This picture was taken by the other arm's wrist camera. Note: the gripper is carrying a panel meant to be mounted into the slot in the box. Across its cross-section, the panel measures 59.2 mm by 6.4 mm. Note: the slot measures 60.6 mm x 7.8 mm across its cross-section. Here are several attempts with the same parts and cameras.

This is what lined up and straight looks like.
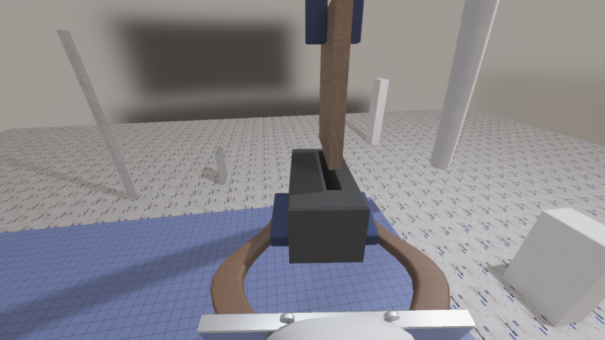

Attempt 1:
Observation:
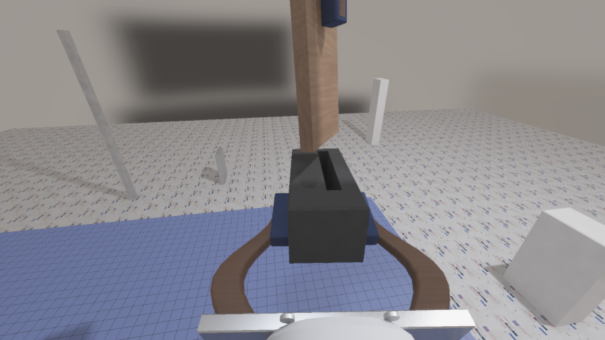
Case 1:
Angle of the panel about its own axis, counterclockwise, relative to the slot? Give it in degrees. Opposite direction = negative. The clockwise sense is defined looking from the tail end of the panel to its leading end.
-21
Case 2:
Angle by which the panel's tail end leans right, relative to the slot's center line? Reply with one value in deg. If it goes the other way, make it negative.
-4
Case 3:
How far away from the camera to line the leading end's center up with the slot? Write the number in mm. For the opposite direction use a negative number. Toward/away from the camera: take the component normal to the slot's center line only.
+2
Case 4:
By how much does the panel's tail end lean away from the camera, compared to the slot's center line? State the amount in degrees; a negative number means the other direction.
+5
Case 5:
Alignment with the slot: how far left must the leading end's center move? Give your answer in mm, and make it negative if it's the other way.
-3
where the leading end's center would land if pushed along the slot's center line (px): (322, 167)
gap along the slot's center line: 17 mm

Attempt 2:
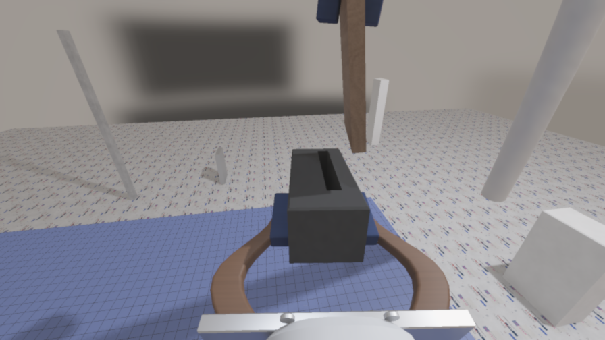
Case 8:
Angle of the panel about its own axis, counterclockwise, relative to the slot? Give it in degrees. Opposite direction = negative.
-7
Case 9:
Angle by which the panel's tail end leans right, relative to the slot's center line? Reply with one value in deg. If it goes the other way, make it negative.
-6
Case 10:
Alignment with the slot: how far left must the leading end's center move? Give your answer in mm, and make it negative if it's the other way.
+14
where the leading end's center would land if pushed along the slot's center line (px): (350, 166)
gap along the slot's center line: 20 mm

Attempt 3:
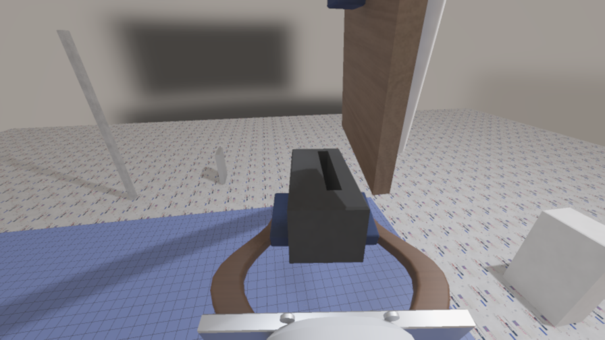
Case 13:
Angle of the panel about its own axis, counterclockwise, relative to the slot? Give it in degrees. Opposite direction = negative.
+2
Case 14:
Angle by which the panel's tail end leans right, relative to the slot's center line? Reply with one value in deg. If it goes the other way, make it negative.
-2
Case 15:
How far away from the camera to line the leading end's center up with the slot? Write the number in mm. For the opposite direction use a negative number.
+25
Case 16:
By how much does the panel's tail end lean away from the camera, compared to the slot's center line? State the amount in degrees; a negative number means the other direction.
-14
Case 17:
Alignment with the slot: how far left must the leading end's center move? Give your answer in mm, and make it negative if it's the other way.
+17
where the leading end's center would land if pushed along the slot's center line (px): (356, 187)
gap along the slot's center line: 19 mm

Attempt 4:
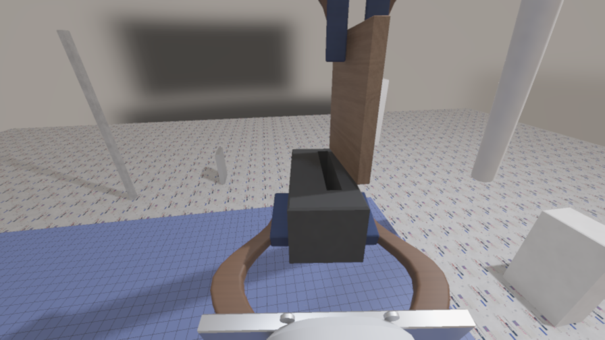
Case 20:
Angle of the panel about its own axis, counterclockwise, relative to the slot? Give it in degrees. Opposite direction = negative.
+7
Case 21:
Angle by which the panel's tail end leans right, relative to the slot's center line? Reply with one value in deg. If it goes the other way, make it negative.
0
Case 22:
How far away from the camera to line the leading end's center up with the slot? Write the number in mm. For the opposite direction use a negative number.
-2
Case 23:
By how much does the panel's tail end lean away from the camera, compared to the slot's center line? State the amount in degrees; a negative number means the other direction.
0
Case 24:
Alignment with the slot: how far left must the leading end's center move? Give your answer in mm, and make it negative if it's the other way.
+11
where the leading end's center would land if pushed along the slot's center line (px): (345, 166)
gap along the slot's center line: 2 mm

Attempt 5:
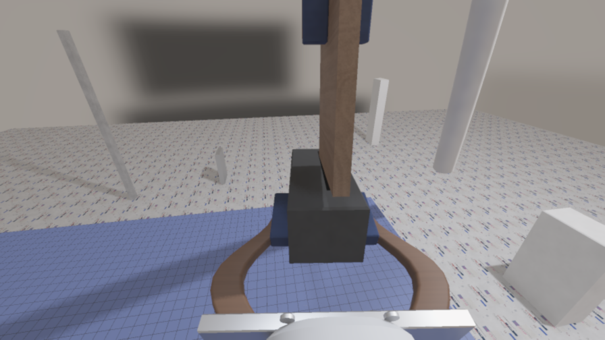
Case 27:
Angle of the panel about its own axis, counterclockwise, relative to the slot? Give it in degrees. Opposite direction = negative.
0
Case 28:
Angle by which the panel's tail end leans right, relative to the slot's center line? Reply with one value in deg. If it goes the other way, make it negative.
-1
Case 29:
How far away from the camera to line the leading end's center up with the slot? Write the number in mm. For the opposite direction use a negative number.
+26
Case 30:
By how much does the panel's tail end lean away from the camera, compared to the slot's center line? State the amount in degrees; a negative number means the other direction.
+5
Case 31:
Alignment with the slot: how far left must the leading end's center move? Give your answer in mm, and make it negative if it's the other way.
+2
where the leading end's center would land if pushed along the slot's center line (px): (329, 186)
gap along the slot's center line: 9 mm

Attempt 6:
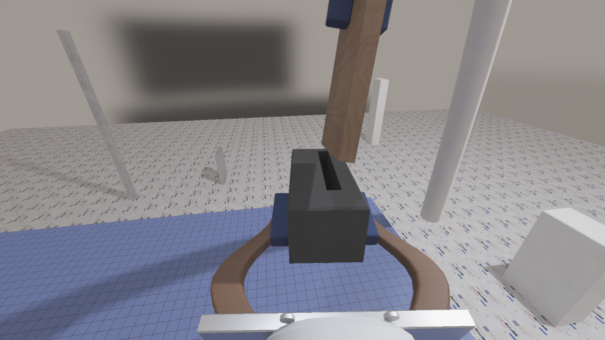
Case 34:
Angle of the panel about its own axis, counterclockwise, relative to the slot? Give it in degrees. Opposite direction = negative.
0
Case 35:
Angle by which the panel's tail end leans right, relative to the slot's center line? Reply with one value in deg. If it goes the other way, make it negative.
+7
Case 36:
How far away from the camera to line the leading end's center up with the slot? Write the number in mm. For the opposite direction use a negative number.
+21
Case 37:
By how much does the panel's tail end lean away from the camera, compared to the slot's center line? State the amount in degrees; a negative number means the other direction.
+12
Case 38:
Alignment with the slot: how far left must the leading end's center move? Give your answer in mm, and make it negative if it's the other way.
+3
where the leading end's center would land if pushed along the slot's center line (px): (332, 182)
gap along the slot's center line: 17 mm

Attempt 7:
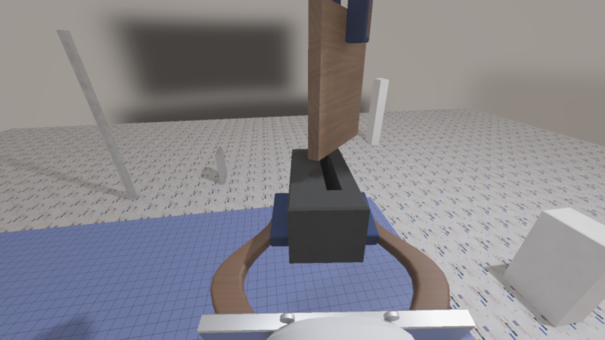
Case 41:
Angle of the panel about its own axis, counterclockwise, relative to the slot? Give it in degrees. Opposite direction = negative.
-33
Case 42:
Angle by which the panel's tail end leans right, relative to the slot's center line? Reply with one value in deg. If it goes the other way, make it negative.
0
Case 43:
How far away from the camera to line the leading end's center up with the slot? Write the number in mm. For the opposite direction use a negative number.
-9
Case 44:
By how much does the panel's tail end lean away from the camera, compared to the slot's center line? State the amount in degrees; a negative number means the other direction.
-1
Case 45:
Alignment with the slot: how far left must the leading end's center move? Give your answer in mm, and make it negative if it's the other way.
+5
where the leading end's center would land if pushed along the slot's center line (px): (335, 162)
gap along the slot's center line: 11 mm
